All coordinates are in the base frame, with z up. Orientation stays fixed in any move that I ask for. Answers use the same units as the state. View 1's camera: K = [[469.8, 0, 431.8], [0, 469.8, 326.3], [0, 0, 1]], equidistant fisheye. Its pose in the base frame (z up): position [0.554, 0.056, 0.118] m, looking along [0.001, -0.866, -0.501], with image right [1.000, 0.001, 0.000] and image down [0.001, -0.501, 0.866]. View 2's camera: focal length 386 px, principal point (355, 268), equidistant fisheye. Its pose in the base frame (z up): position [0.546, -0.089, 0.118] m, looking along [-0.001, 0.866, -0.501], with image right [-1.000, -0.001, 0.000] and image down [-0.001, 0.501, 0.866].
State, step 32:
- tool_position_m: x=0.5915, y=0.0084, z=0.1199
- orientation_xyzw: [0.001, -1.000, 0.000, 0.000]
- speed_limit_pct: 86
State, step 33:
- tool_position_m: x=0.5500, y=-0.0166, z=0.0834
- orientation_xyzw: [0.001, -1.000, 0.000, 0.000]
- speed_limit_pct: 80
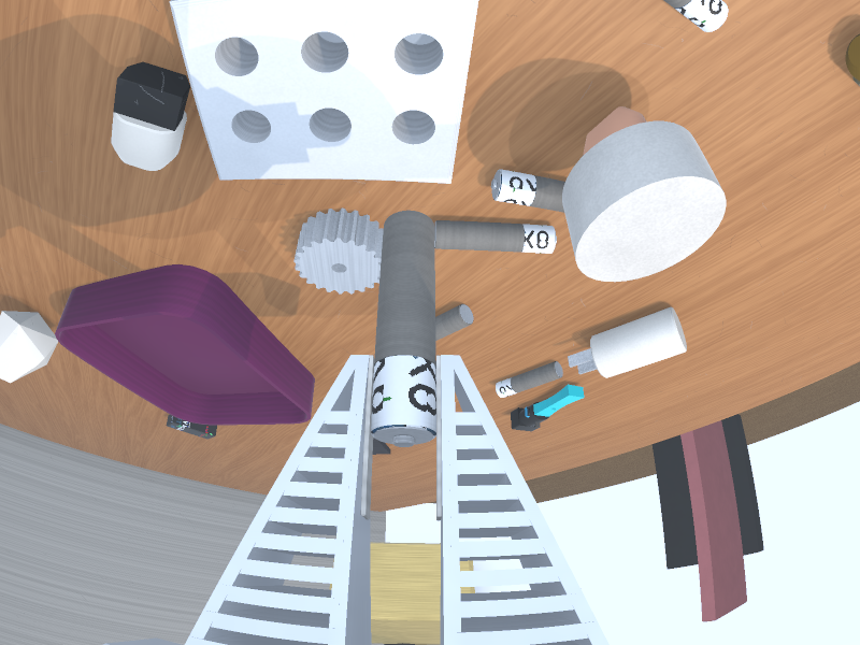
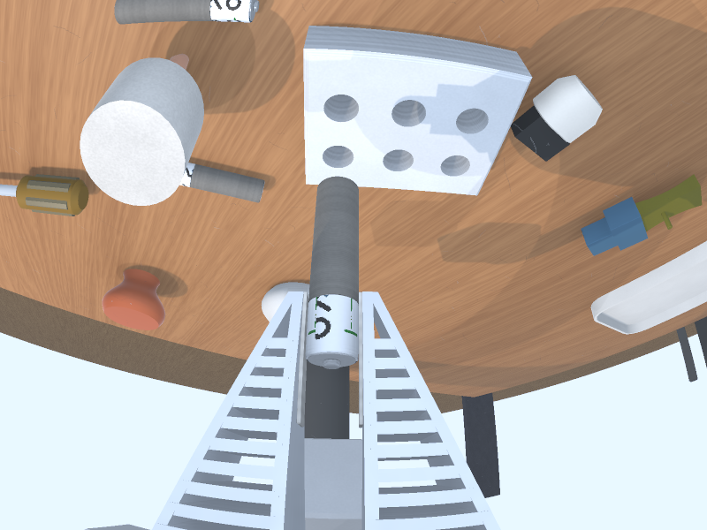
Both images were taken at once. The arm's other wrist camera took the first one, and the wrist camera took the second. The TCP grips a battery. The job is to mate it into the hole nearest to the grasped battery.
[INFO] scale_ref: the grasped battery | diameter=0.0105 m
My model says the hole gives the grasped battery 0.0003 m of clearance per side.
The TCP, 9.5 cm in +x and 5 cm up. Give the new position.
x=0.6450, y=-0.0166, z=0.1334

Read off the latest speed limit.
80%

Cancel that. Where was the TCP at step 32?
x=0.5915, y=0.0084, z=0.1199

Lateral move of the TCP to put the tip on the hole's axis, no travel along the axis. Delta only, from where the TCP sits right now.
x=0.0000, y=0.0001, z=0.0000
